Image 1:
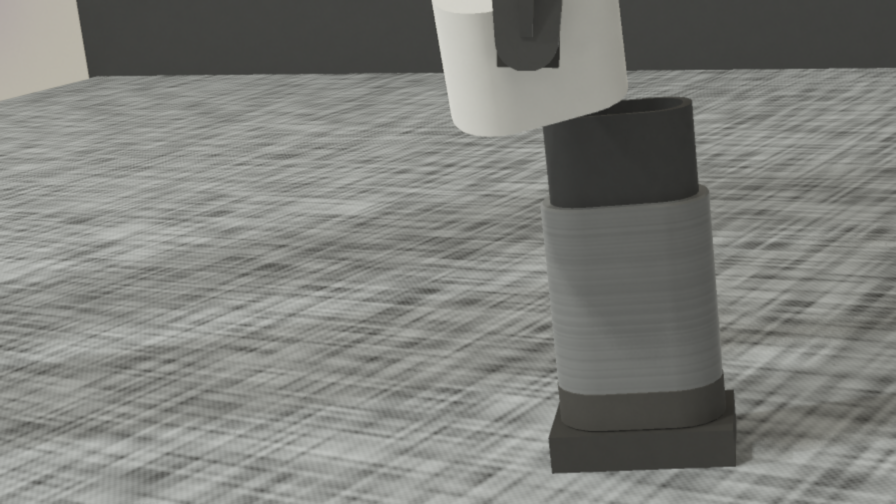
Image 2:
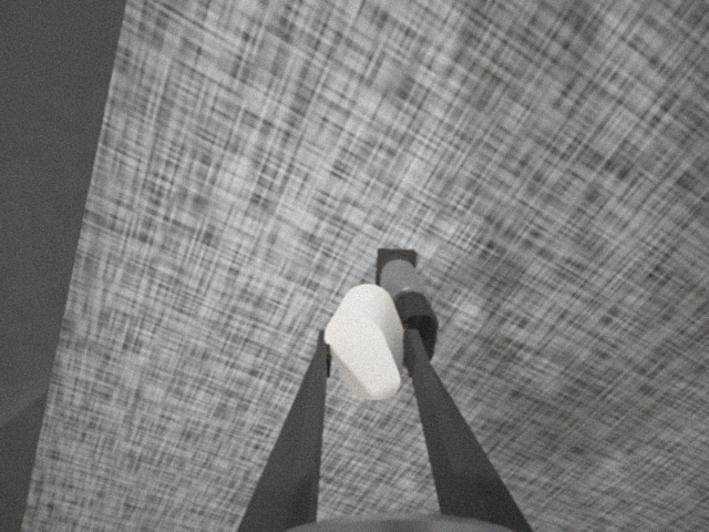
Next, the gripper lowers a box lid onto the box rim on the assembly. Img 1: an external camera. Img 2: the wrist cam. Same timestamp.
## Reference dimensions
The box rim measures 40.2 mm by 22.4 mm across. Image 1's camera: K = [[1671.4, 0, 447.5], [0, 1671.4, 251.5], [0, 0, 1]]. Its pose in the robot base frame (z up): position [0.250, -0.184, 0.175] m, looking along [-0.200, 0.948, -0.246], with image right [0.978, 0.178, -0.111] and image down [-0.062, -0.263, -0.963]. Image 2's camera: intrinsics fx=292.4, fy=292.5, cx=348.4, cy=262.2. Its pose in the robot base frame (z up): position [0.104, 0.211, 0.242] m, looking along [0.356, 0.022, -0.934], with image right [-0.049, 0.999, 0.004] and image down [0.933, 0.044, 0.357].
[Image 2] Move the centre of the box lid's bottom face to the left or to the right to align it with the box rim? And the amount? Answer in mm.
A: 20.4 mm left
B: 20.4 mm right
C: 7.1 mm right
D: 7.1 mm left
B

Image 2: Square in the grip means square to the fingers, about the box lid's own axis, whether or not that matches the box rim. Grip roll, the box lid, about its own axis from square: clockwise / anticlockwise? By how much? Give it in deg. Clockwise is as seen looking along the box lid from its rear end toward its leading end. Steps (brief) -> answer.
Across its leading end, its midline runs from x=352, y=326 to x=398, y=316
Square in the fingers, that would run from x=350, y=318 to x=400, y=325
So it's rolled about 23° anticlockwise
=> anticlockwise, 23 deg

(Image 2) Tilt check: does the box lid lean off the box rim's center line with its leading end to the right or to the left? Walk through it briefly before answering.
Leading end at x=374, y=321
30 mm back along its center line: x=363, y=355
If it were straight, that would be at x=380, y=358
The difference has a component of 16.1 px to the left
At about 2.2 px/mm, that's 16.1 / 2.2 = 7.3 mm
Its rear end leans asin(7.3 / 30) = 14° that way, so its leading end points to the right
=> right

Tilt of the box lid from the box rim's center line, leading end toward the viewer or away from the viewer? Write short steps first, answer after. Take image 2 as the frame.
Leading end at x=374, y=321
30 mm back along its center line: x=363, y=355
If it were straight, that would be at x=380, y=358
The difference has a component of 4.7 px toward the viewer
At about 1.83 px/mm, that's 4.7 / 1.83 = 2.6 mm
Its rear end leans asin(2.6 / 30) = 5° that way, so its leading end points away from the viewer
=> away

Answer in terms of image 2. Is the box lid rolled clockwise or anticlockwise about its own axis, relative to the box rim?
anticlockwise

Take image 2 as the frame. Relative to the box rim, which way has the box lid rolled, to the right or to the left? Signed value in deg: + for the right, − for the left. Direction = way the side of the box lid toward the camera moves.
-25

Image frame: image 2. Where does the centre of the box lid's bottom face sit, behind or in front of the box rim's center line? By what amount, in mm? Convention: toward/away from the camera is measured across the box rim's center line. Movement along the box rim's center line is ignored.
in front, 24.4 mm
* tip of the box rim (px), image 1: x=616, y=107
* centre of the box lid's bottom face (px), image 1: x=540, y=103
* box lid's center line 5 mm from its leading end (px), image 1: x=537, y=85
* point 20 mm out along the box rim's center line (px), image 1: x=609, y=32
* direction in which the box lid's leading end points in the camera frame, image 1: [0.15, 0.86, 0.48]
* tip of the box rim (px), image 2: x=417, y=340
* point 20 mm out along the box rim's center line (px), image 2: x=425, y=363
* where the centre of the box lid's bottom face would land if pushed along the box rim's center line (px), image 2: x=373, y=314
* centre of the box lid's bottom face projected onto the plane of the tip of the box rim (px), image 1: x=542, y=131

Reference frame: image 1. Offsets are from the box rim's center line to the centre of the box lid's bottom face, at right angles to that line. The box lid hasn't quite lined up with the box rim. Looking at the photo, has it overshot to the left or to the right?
It has overshot to the left.
